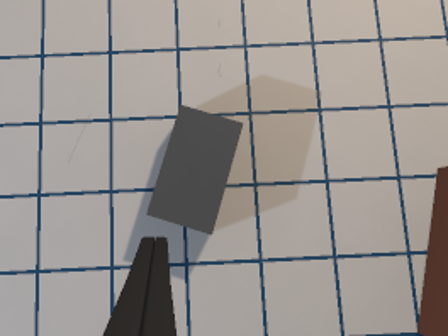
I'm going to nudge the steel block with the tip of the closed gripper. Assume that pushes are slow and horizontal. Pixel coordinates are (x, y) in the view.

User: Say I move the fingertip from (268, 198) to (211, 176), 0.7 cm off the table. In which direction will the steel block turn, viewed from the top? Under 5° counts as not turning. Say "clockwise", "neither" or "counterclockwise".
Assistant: neither
